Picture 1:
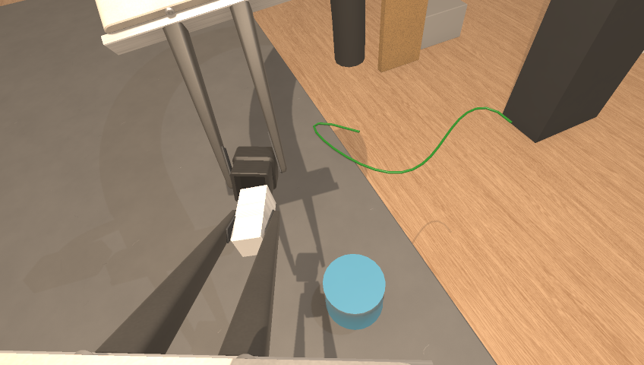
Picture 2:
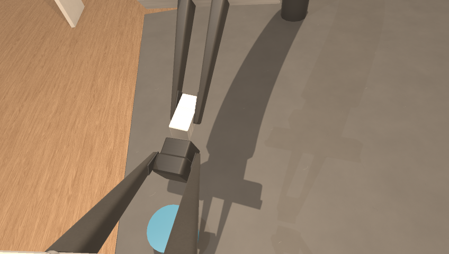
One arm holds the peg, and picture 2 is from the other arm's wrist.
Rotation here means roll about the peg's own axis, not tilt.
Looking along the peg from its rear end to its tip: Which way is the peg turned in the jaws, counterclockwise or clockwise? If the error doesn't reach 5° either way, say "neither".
Counterclockwise
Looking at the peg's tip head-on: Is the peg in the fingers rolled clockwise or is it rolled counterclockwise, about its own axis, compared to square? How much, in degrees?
Clockwise, 13°
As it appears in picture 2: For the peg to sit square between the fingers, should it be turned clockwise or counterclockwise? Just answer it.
Counterclockwise
